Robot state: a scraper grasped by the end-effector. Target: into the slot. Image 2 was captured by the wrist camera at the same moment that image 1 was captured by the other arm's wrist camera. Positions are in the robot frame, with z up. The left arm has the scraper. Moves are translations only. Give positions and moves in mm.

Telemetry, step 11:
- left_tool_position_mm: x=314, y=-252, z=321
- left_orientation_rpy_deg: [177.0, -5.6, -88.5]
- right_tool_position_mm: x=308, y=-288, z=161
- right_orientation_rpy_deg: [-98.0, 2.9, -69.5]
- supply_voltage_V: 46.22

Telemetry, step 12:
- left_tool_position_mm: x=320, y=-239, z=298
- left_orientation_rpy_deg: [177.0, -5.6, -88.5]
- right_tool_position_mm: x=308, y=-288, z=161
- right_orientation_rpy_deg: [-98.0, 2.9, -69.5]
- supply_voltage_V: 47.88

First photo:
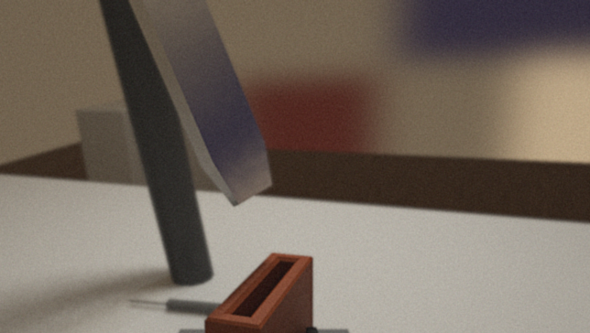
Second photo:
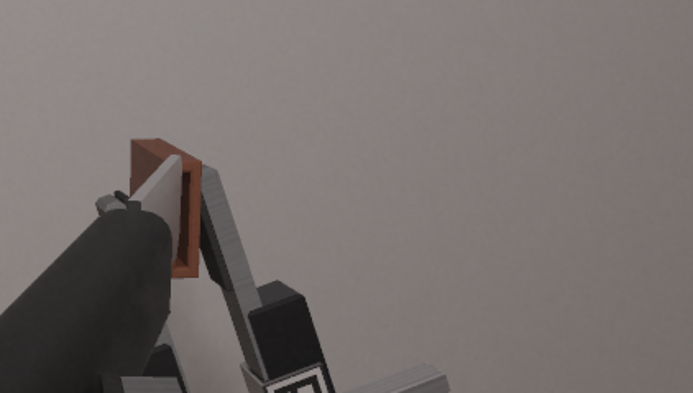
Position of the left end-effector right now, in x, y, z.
x=320, y=-239, z=298
